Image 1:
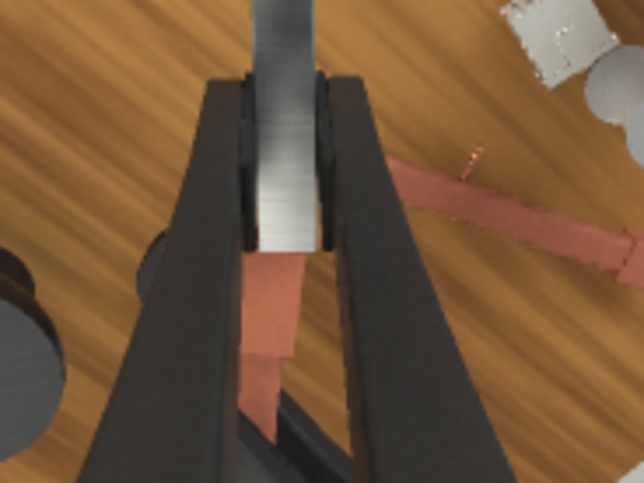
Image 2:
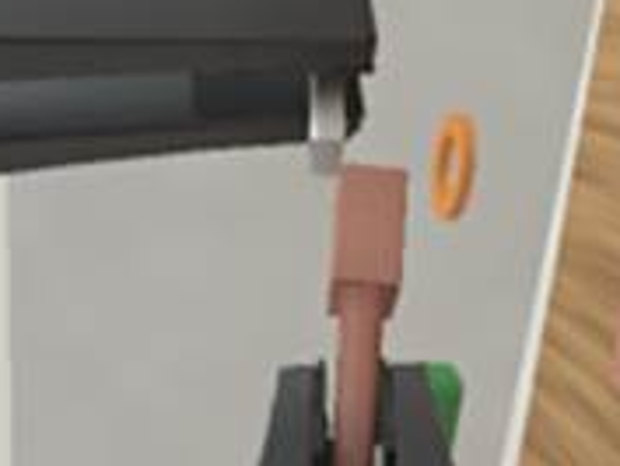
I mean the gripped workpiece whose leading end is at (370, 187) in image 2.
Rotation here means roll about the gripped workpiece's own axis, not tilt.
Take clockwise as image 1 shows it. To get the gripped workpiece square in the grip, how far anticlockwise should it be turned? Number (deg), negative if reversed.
-5
